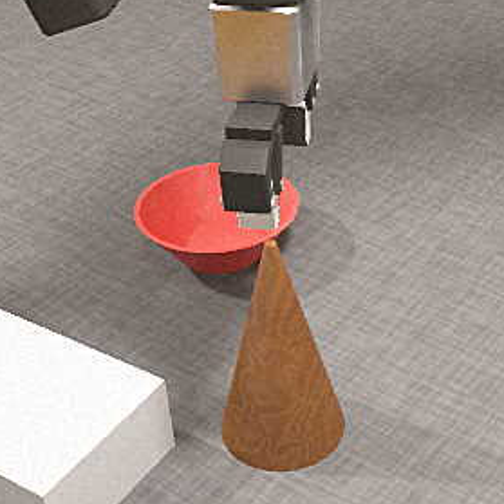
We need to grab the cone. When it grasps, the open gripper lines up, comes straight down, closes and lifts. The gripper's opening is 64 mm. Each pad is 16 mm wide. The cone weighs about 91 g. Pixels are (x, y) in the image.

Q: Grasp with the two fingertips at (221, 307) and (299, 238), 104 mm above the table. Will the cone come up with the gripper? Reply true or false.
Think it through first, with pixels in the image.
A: Way in: clear.
The fingers overlap it by 16 mm from their tips.
Width at the pads: 13 mm
Once gripped, the pads press on it about 15° from head-on.
Weight: about 91 g
Center of mass: (280, 380), 1 mm horizontally from the middle of where it's gripped
The pads can hold that.
Answer: true
